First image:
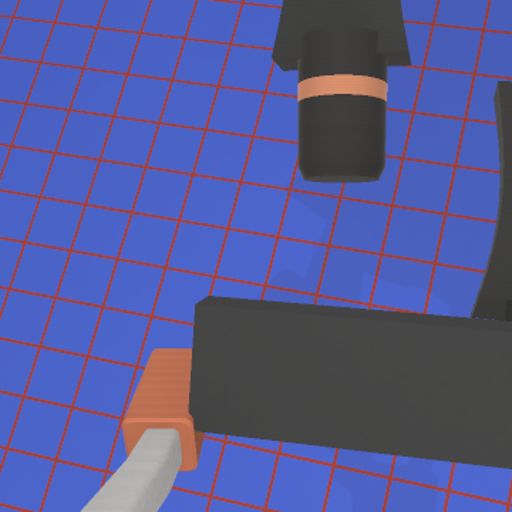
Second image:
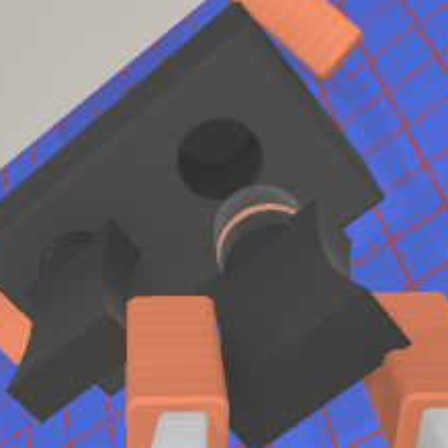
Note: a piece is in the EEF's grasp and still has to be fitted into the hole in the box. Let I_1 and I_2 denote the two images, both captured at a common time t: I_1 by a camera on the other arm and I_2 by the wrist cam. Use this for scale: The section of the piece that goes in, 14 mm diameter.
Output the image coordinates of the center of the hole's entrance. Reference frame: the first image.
(335, 306)

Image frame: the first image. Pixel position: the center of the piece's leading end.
(341, 179)

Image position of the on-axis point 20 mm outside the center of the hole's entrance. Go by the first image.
(346, 175)

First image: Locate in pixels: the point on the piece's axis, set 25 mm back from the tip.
(343, 10)

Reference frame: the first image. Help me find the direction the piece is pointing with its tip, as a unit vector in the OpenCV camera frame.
[0.00, 0.98, 0.19]

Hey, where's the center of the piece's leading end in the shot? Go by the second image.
(258, 226)

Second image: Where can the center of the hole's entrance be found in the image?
(220, 161)

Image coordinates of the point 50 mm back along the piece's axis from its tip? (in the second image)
(307, 372)

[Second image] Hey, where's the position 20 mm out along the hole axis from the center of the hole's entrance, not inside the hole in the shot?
(230, 209)

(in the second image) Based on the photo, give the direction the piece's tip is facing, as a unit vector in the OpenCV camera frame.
[0.01, -0.41, 0.91]

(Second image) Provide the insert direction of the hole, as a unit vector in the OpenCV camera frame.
[0.00, -0.51, 0.86]

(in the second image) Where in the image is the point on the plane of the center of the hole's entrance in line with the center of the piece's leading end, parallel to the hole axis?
(245, 177)

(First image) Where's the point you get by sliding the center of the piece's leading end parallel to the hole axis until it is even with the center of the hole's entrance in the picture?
(330, 305)

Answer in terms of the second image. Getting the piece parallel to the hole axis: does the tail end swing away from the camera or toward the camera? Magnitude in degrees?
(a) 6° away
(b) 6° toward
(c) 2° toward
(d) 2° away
a

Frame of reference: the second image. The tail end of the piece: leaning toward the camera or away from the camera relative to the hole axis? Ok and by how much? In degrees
Toward, 6°

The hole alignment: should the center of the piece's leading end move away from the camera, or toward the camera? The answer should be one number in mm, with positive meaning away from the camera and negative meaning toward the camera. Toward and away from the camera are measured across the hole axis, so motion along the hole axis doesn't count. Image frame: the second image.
-3.8

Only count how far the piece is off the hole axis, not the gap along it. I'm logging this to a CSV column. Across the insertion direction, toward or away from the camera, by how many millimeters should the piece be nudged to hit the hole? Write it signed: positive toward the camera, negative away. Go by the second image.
3.8

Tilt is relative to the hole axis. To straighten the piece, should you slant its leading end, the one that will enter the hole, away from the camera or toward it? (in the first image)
toward

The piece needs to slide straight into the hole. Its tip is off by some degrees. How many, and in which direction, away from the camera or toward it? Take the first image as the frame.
5 degrees, away from the camera.
